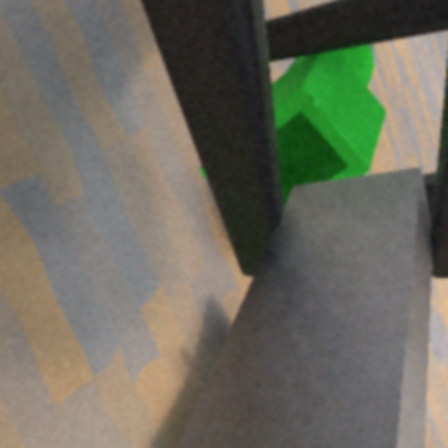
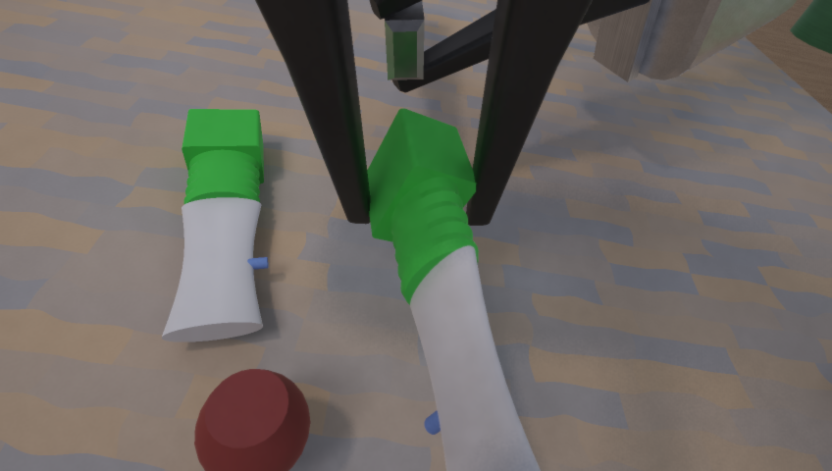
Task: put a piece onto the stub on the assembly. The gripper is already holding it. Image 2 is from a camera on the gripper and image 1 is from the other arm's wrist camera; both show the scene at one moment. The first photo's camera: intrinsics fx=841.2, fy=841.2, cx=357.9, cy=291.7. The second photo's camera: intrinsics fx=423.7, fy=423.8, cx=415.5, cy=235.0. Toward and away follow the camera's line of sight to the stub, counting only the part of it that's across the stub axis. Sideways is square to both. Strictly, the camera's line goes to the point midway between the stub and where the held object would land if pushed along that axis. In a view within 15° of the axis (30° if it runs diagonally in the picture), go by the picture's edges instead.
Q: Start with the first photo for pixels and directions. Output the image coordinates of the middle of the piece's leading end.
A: (283, 169)
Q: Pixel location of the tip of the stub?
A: (365, 206)
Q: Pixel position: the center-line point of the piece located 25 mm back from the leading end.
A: (312, 108)
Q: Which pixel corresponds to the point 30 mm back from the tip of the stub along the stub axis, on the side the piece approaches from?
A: (381, 138)
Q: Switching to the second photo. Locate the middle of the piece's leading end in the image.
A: (409, 153)
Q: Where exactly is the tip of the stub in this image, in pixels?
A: (405, 55)
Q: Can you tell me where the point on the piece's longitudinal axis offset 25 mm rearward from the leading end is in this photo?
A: (425, 220)
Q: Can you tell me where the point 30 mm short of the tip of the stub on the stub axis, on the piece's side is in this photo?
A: (410, 127)
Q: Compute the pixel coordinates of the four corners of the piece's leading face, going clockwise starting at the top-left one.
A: (400, 106), (458, 127), (416, 192), (362, 177)
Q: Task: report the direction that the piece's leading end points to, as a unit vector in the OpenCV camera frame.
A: [-0.16, -0.75, 0.64]
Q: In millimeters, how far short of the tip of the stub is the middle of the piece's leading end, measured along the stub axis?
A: 21 mm
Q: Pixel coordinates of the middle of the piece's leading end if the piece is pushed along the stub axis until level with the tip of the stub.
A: (406, 104)
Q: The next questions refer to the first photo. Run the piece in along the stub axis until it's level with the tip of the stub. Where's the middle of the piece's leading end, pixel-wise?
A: (256, 222)
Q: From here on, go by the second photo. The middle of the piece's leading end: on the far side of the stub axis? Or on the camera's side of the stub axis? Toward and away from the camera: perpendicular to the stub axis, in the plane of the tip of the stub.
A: Far side
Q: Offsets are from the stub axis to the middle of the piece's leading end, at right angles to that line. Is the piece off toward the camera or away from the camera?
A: away from the camera
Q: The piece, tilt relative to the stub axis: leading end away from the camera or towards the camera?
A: Away
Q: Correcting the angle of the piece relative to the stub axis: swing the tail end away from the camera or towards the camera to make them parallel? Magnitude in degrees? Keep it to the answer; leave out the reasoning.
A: 4.0° away
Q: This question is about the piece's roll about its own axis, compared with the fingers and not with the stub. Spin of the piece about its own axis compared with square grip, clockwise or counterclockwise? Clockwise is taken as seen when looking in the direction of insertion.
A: Clockwise
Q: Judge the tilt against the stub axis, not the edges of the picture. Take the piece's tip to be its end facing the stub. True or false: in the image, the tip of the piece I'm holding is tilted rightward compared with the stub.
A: False
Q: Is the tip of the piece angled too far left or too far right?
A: Too far left
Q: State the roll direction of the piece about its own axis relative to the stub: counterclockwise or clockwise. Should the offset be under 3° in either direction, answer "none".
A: Clockwise
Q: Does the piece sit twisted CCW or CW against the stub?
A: It sits twisted 27.7° CW.
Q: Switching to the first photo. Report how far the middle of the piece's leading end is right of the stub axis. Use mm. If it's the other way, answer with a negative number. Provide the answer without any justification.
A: -13
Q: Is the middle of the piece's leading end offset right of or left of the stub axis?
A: Left
